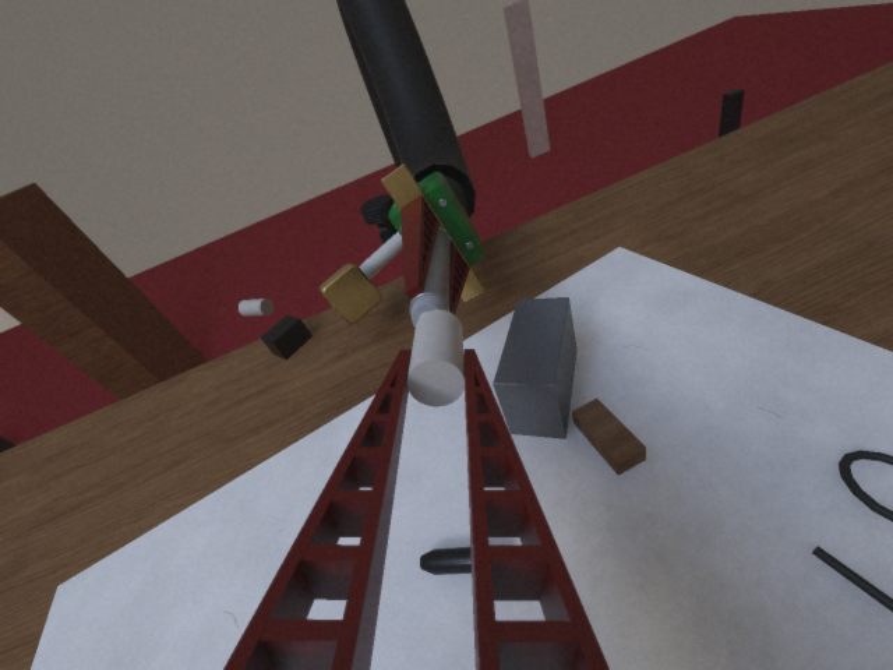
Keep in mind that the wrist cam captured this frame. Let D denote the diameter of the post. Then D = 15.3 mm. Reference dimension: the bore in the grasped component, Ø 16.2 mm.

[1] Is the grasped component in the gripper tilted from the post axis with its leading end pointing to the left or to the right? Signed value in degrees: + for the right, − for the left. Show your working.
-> Leading end at (439, 330)
30 mm back along its center line: (436, 373)
If it were straight, that would be at (436, 373)
The difference has a component of 0.0 px to the right
At about 2.9 px/mm, that's 0.0 / 2.9 = 0.0 mm
Its rear end leans asin(0.0 / 30) = 0° that way
Final answer: 0

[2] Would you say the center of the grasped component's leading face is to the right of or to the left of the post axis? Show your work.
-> Leading end at (439, 330), post at (427, 325)
Gap along the axis ≈ 1.6 mm
Pushed straight on, it lands at (439, 328)
Its miss has a component of 11.9 px to the right
Scale that way ≈ 2.43 px/mm
Offset = 11.9 / 2.43 = 4.9 mm
Final answer: Right

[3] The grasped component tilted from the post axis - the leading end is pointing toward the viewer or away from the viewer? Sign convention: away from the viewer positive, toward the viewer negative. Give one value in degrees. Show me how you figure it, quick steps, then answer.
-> If it were straight, the grasped component would be seen about 29° from end-on
It's seen about 29° from end-on
Its rear end leans 29 - 29 = 0°
Final answer: 0
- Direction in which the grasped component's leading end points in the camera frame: [0.01, -0.50, 0.87]
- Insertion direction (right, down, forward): [0.01, -0.50, 0.87]
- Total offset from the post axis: 5.0 mm
